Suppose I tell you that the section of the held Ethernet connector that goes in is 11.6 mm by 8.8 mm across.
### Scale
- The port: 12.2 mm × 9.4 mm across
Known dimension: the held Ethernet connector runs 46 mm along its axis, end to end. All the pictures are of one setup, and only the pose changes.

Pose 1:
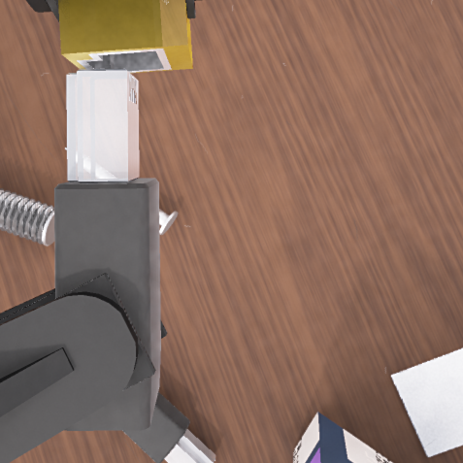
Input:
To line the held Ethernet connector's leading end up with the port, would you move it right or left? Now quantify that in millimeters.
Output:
right, 3.4 mm
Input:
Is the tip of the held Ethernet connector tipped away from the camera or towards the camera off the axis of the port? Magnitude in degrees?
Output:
towards, 3°
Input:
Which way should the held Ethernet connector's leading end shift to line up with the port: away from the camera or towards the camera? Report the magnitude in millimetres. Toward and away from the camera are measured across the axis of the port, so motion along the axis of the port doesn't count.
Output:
towards, 5.1 mm
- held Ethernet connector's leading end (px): [109, 74]
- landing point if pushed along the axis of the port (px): [109, 70]

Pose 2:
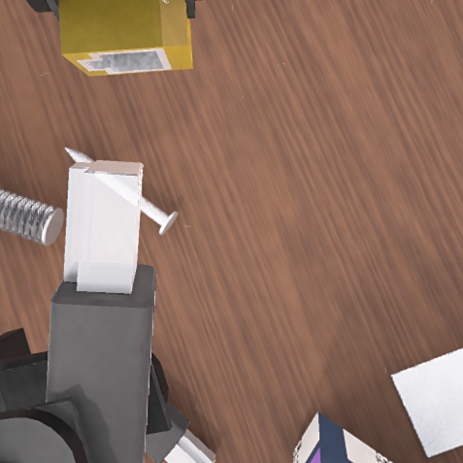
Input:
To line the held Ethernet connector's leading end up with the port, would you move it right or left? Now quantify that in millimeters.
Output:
right, 3.2 mm
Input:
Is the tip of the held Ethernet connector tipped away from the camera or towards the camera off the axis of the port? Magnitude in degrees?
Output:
towards, 9°
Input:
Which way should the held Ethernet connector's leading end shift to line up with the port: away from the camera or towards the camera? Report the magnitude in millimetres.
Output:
away, 0.9 mm
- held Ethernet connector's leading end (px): [115, 166]
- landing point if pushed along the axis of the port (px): [109, 61]

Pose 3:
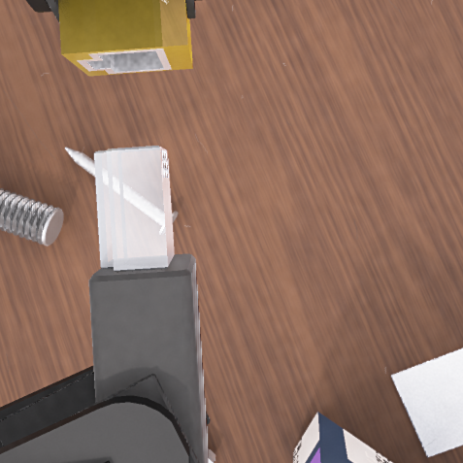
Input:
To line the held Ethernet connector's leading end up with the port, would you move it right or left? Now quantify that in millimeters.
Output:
0.0 mm
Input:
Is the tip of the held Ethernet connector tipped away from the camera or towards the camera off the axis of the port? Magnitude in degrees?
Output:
0°
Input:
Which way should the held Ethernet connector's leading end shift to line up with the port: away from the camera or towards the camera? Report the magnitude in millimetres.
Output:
0.0 mm
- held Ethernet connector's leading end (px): [139, 149]
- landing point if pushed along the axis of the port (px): [133, 62]

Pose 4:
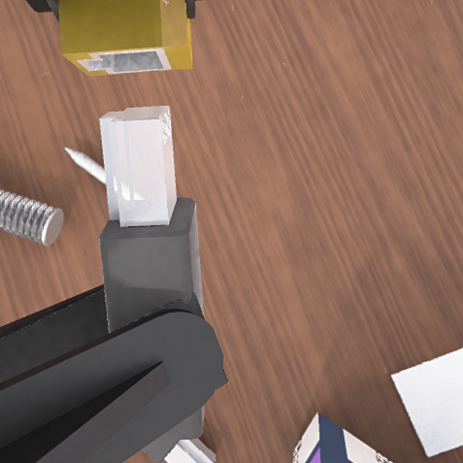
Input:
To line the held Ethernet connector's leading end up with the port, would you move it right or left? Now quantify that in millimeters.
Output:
left, 0.7 mm
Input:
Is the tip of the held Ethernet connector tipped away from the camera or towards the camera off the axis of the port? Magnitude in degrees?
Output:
towards, 14°
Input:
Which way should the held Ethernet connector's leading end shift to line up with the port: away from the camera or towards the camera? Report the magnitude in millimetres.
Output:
towards, 4.9 mm
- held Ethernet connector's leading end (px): [141, 112]
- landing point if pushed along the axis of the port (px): [139, 68]

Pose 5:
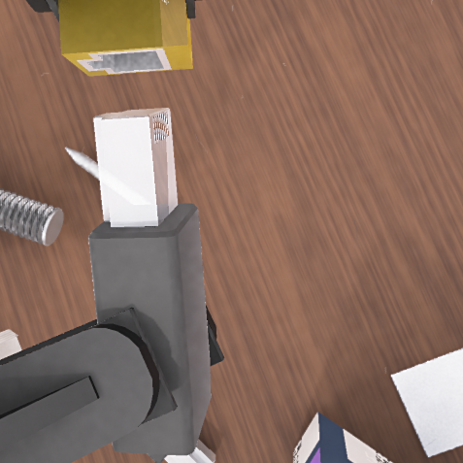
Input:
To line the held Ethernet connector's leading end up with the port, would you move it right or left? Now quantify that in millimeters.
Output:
0.0 mm
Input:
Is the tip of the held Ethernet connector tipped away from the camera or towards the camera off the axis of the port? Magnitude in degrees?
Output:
towards, 11°
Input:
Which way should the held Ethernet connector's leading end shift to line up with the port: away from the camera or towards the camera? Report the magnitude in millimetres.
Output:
towards, 4.2 mm
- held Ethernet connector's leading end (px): [137, 112]
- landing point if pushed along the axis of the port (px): [134, 68]

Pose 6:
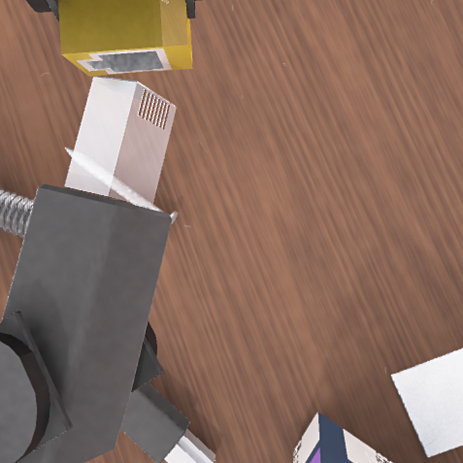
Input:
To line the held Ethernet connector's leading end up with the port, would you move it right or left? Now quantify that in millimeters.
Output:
left, 0.3 mm
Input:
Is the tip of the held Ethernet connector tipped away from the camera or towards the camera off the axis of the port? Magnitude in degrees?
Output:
away, 3°
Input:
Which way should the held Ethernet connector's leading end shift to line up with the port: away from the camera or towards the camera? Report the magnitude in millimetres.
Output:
towards, 1.5 mm
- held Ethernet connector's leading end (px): [137, 91]
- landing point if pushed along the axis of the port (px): [135, 64]

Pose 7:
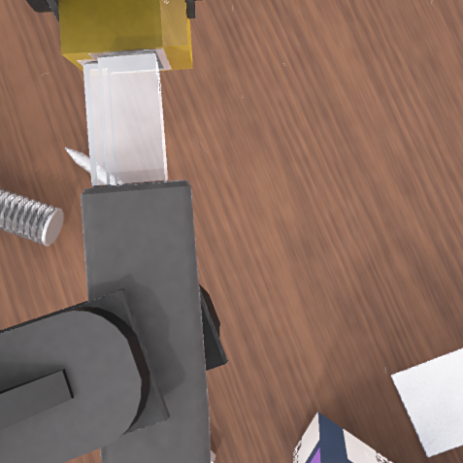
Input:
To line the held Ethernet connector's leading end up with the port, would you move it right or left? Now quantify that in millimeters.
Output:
right, 0.4 mm
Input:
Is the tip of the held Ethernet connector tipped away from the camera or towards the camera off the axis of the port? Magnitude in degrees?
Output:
0°
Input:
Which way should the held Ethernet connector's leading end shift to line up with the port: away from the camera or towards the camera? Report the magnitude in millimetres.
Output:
away, 5.5 mm
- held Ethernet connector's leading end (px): [130, 62]
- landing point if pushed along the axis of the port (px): [130, 53]

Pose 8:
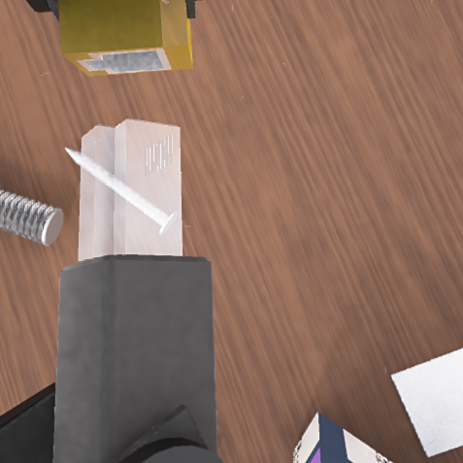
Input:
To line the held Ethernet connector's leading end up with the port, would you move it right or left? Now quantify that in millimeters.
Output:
right, 0.7 mm
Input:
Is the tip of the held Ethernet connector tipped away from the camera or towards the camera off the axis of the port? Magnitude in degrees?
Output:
away, 13°
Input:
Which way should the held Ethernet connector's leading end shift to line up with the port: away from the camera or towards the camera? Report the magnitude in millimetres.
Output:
away, 7.4 mm
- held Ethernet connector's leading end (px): [132, 135]
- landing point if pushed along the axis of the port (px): [127, 50]
